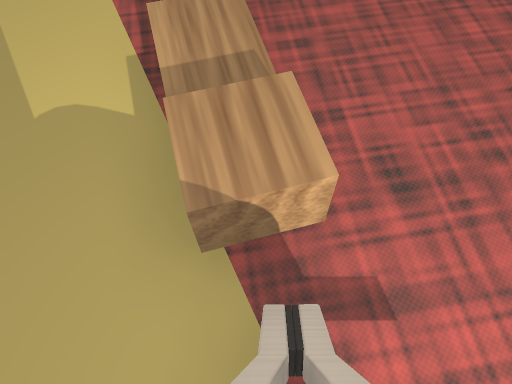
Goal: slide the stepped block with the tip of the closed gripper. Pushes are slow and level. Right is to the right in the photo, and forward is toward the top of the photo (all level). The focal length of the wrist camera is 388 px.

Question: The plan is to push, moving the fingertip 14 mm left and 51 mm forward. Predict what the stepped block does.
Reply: It slides along with almost no turn.
